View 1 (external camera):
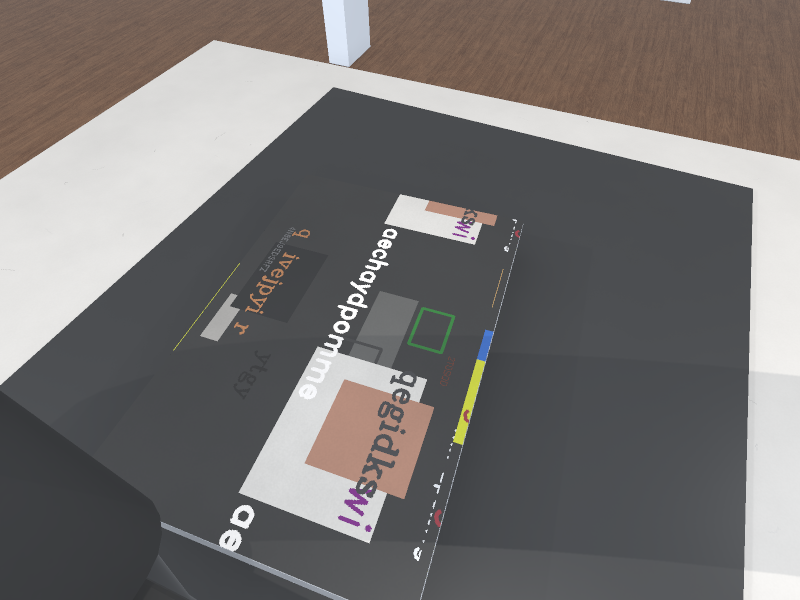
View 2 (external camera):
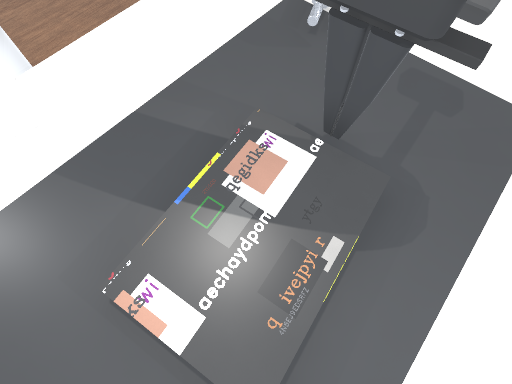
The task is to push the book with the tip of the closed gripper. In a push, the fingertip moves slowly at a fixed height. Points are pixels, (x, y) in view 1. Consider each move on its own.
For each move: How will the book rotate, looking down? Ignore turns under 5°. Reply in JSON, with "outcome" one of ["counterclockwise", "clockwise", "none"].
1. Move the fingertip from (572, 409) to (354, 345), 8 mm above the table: {"outcome": "none"}
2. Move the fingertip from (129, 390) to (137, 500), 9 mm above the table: {"outcome": "counterclockwise"}
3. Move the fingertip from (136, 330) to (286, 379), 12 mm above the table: {"outcome": "counterclockwise"}
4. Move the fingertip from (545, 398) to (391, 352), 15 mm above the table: {"outcome": "none"}
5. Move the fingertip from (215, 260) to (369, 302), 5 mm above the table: {"outcome": "clockwise"}
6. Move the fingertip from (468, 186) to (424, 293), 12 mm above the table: {"outcome": "clockwise"}
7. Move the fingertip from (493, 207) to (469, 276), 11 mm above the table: {"outcome": "clockwise"}
